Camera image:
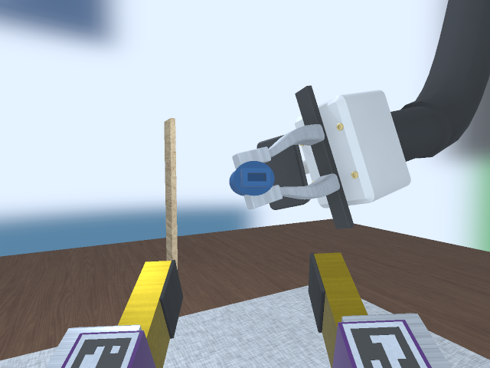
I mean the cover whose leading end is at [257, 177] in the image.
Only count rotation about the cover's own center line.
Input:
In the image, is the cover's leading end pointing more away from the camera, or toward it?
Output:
Toward
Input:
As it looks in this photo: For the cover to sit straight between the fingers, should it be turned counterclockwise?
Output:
Yes
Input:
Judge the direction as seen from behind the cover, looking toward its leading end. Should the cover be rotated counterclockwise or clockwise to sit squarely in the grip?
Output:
Clockwise
